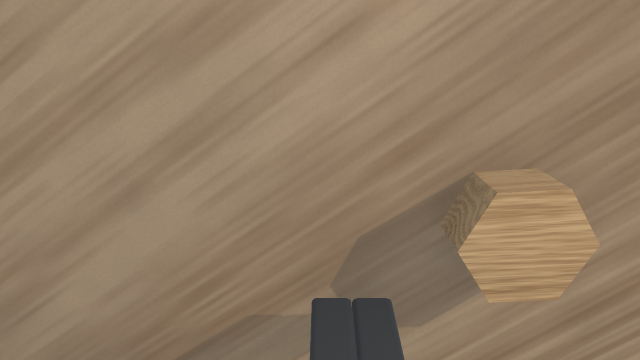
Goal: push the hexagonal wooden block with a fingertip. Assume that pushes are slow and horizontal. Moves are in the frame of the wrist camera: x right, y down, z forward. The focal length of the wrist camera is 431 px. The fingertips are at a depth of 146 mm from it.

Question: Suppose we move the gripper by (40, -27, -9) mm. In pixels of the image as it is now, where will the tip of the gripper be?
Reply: (477, 235)

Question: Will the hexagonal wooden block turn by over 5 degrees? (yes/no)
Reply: yes
